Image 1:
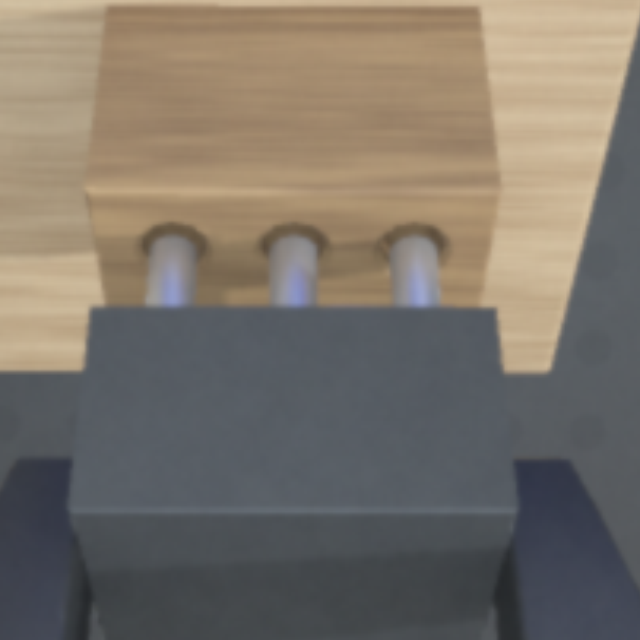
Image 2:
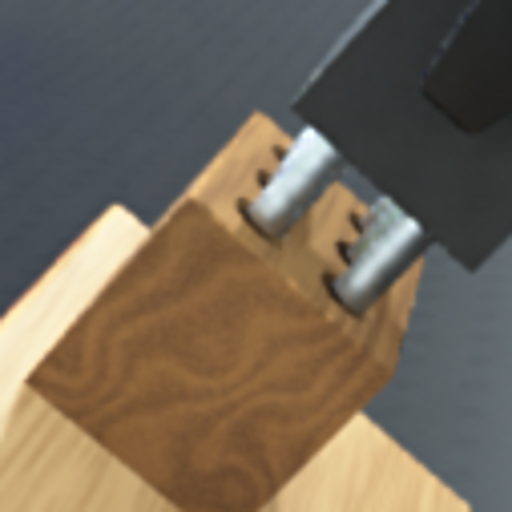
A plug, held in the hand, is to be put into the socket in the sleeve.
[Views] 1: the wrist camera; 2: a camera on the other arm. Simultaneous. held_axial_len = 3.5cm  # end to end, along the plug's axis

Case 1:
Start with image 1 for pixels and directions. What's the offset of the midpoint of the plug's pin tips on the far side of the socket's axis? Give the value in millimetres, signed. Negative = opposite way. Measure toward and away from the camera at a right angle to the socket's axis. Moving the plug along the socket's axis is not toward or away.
0.0

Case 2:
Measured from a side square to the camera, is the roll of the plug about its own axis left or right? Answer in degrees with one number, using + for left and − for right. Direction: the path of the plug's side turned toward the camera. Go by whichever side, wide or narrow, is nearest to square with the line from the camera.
0
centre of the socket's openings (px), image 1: (293, 293)
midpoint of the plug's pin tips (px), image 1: (293, 294)
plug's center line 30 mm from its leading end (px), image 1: (293, 538)
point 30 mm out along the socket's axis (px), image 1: (293, 535)
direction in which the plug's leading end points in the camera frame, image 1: [0.00, -0.85, 0.53]
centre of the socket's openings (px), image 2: (322, 230)
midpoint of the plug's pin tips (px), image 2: (323, 228)
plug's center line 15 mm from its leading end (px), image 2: (412, 135)
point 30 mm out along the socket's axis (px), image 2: (503, 37)
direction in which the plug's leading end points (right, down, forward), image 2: [-0.68, 0.67, 0.29]
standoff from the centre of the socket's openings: 0.2 mm
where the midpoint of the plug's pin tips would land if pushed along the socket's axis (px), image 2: (322, 230)
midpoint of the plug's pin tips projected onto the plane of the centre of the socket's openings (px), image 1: (293, 293)
